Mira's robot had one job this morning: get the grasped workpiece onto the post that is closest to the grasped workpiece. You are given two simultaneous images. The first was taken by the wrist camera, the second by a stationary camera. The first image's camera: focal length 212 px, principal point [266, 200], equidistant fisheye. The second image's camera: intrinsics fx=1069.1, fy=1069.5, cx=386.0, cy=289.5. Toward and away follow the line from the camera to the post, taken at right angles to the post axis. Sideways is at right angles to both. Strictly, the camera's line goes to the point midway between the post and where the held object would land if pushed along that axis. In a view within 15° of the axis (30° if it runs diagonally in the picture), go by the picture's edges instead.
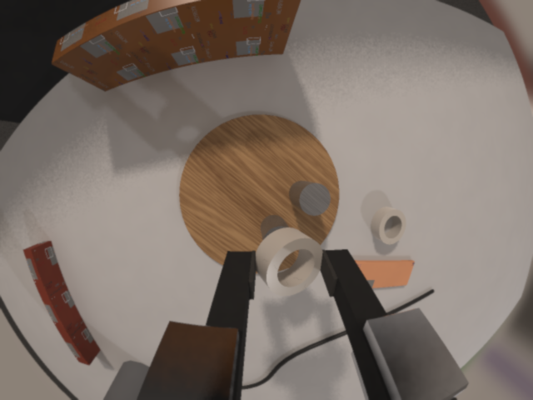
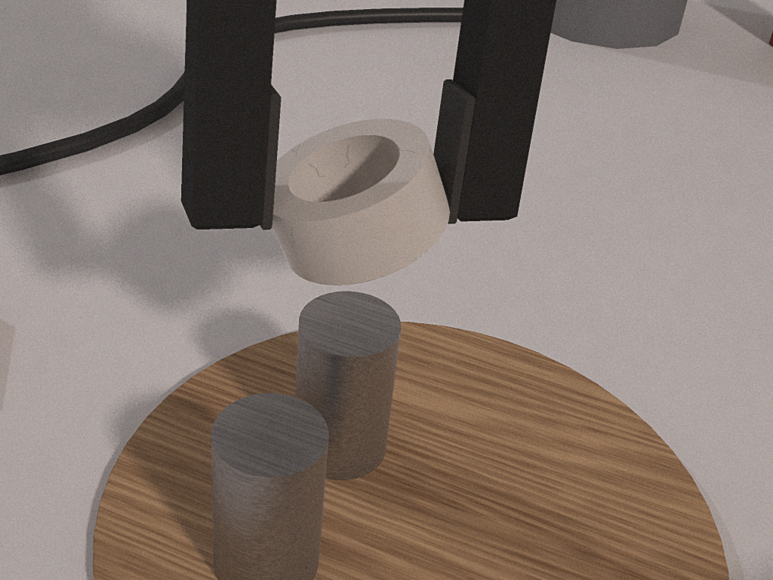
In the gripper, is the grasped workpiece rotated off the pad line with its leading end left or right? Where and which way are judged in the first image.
left
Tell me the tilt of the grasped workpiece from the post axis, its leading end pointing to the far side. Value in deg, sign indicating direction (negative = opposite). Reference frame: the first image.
-14
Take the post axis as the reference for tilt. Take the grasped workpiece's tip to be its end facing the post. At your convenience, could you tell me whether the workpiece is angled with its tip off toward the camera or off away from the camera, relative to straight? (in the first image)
Toward
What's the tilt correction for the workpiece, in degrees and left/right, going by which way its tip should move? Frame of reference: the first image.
16° right
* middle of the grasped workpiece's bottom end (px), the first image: [282, 255]
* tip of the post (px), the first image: [279, 241]
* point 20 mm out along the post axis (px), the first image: [284, 252]
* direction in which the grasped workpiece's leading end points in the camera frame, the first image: [-0.42, -0.23, 0.88]
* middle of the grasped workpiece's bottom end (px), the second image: [367, 231]
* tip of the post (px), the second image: [350, 322]
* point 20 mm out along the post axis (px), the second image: [356, 248]
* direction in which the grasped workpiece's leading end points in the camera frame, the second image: [0.28, 0.76, 0.59]
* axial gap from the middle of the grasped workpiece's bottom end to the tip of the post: 23.8 mm
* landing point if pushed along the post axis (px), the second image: [358, 320]
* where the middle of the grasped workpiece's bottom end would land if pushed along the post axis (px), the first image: [276, 242]
